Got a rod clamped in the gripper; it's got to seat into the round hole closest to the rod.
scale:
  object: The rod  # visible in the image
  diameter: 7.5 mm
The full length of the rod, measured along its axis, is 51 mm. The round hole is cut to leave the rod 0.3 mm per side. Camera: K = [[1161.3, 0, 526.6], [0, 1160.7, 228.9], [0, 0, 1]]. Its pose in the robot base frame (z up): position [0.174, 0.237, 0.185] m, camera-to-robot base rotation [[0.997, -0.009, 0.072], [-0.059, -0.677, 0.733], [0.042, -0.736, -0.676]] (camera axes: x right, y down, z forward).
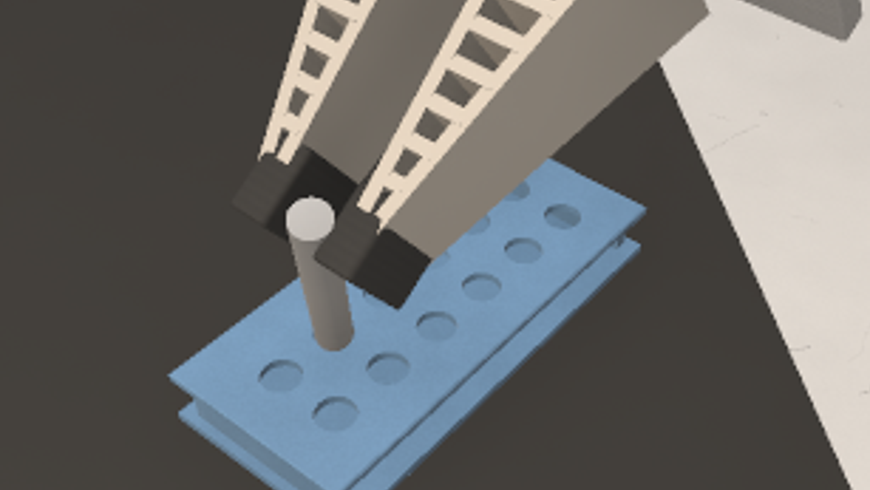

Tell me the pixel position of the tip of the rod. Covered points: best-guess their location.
[334, 333]

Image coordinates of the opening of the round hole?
[334, 333]

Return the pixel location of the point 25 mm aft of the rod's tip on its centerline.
[323, 283]

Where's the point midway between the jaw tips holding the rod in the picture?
[315, 259]

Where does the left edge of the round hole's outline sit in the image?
[313, 335]

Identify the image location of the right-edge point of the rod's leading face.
[353, 330]

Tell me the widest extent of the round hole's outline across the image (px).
42

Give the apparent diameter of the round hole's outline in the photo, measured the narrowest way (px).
31

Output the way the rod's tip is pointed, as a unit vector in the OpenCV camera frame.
[-0.08, 0.43, 0.90]

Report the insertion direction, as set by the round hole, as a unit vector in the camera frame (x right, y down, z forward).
[-0.04, 0.74, 0.68]

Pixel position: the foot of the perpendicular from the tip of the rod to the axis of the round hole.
[333, 327]

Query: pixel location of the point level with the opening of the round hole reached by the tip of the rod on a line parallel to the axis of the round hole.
[334, 339]

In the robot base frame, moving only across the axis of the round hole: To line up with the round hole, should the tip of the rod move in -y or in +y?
+y

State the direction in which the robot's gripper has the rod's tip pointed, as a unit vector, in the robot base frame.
[-0.01, 0.37, -0.93]

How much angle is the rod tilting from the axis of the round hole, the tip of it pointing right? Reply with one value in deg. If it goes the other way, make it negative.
+2.1

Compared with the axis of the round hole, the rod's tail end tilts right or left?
left

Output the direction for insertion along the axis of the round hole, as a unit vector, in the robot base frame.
[0.00, 0.00, -1.00]

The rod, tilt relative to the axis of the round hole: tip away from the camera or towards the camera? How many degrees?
21.8° away

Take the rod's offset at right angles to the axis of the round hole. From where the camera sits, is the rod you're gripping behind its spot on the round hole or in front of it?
In front

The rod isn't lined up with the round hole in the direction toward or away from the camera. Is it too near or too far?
Too near
